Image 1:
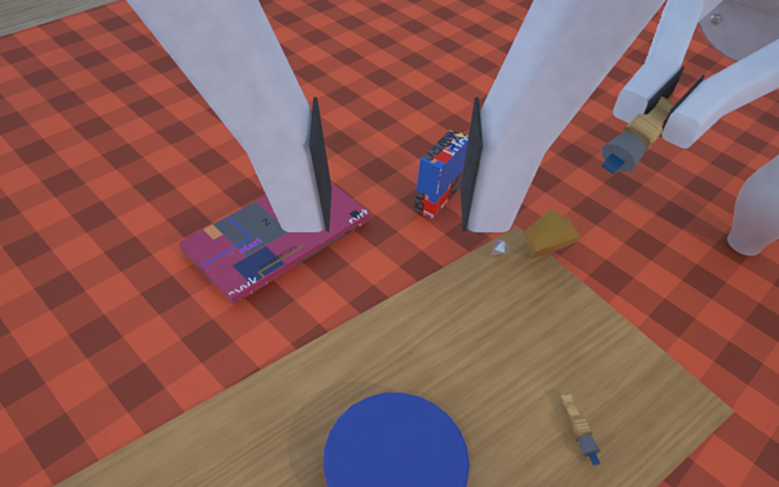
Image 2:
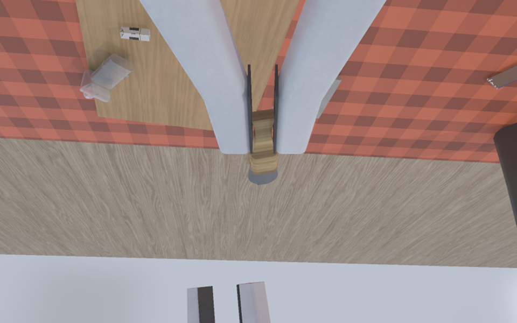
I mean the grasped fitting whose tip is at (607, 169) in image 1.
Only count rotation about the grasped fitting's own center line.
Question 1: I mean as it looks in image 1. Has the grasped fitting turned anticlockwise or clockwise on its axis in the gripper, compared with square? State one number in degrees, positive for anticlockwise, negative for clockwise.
-10
